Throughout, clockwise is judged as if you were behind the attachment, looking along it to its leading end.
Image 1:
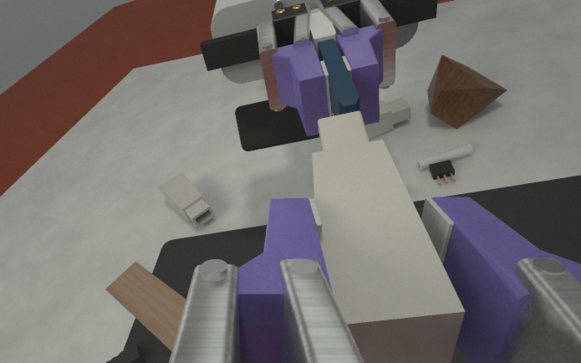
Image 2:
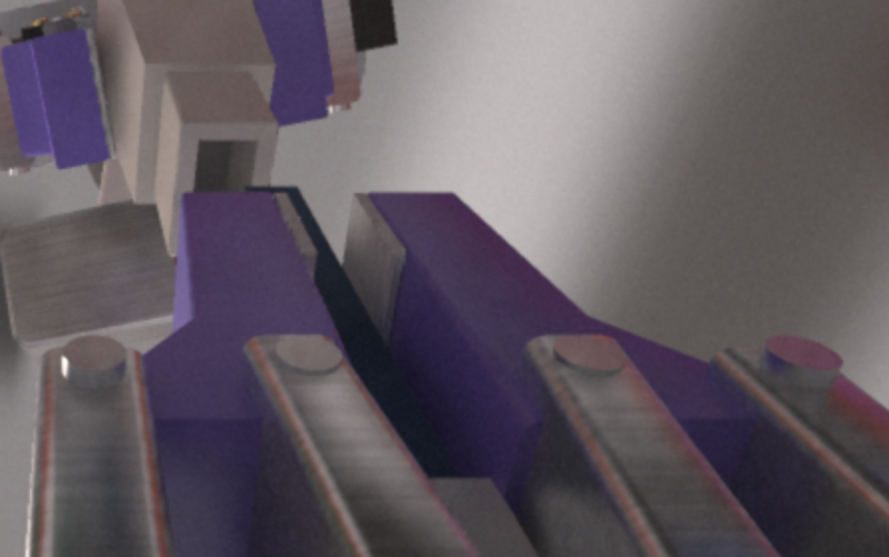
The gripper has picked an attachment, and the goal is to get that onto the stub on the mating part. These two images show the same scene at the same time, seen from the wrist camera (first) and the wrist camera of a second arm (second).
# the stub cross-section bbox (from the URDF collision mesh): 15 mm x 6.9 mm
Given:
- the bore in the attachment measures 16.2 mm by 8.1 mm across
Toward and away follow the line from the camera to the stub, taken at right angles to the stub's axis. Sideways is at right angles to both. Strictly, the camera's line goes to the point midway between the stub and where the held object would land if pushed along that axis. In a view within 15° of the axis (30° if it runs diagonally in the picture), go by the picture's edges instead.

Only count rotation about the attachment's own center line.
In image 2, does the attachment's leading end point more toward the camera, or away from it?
toward
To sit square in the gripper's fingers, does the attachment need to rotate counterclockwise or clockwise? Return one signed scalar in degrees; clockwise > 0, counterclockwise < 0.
13
